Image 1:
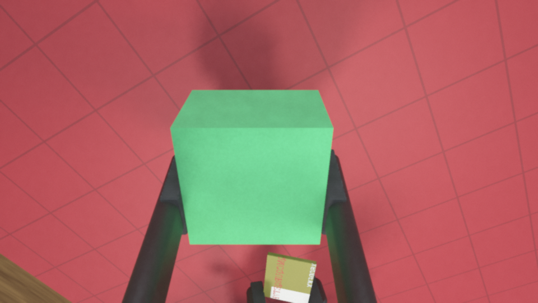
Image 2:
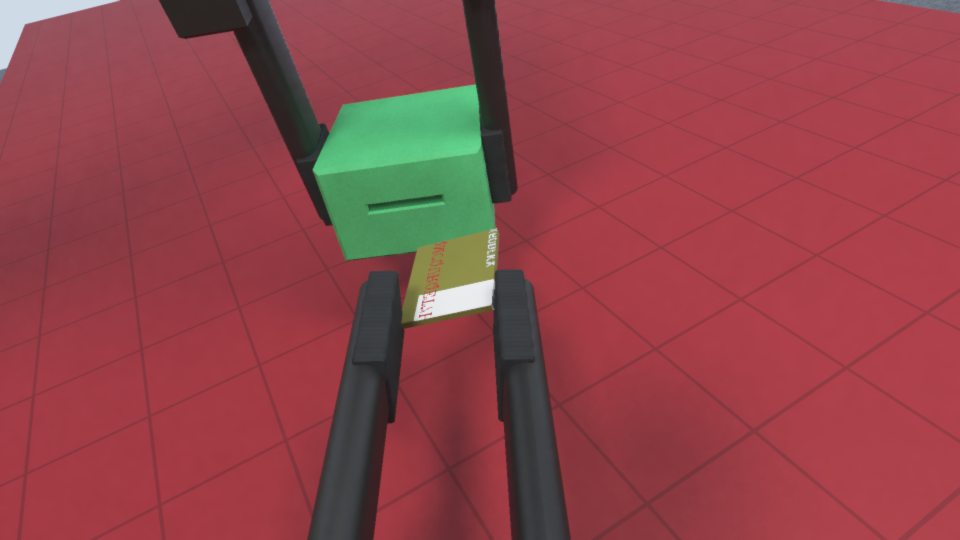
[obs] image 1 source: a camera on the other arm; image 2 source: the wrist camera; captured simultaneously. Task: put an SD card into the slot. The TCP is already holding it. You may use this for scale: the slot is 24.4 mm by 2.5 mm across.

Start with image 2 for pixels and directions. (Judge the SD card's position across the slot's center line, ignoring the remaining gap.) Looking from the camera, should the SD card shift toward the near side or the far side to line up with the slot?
Far side
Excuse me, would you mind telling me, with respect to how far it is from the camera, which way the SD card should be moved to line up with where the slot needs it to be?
Farther from the camera
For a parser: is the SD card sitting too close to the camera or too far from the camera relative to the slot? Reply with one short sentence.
It is too close to the camera.
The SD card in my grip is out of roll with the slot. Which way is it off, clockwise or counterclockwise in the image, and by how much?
Counterclockwise, by 10.4°.
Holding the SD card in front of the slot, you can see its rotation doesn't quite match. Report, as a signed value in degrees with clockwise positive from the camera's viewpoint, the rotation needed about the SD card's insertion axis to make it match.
+10.4 degrees
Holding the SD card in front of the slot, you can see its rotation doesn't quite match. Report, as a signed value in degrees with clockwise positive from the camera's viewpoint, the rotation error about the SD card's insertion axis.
-10.4 degrees
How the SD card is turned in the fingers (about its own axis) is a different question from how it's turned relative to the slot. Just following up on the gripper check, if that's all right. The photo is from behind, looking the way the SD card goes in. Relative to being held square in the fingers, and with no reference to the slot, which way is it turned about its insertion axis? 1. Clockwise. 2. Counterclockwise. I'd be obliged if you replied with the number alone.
2
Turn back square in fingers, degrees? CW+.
+19.1°
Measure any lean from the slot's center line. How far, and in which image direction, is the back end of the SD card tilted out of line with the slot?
4.1° to the left
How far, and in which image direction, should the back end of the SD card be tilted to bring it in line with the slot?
4.1° to the right
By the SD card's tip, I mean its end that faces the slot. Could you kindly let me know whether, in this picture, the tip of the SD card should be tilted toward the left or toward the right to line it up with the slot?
The tip should be tilted toward the left.
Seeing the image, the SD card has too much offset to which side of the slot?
The right
